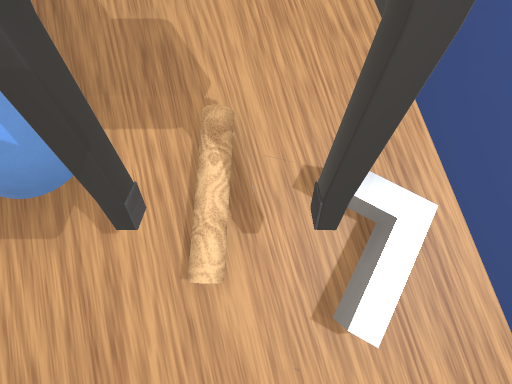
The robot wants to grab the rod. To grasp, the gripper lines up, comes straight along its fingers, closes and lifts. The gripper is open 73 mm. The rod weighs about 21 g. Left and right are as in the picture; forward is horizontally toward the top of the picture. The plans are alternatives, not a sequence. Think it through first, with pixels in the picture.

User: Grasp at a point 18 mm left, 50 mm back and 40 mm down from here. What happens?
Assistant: Open fingertips: (131, 320) and (268, 320)
Their height above the table: 19 mm
Way in: clear.
Between the pads: nothing. They close 8 mm to the side of it.
Answer: The fingers miss it, and close on air.

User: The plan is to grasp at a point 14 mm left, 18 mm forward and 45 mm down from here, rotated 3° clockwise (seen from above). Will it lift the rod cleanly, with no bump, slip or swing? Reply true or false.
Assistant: Open fingertips: (151, 194) and (273, 200)
Their height above the table: 14 mm
Way in: clear.
The fingers overlap it by 12 mm from their tips.
Width at the pads: 19 mm
Once gripped, the pads press on it about 5° from head-on.
Weight: about 21 g
Center of mass: (212, 191)
The pads can hold that.
Answer: true
